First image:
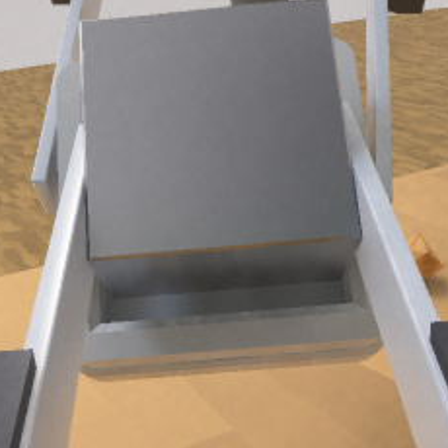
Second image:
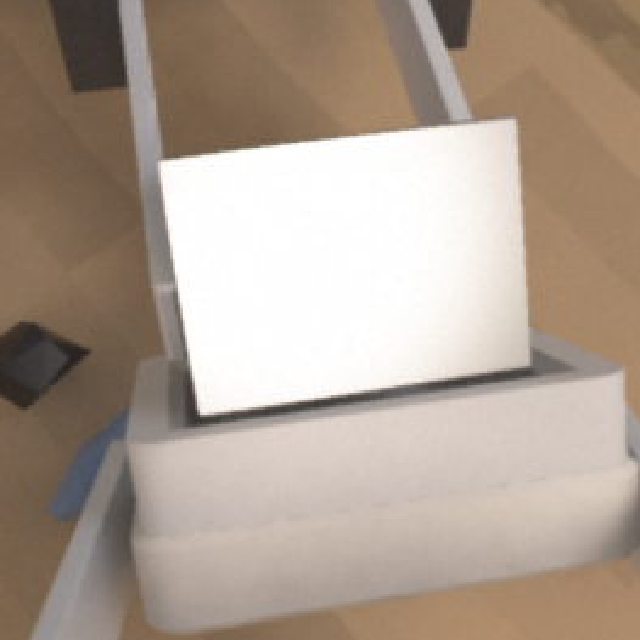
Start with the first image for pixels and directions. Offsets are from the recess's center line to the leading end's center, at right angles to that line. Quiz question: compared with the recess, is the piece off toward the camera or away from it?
Away from it
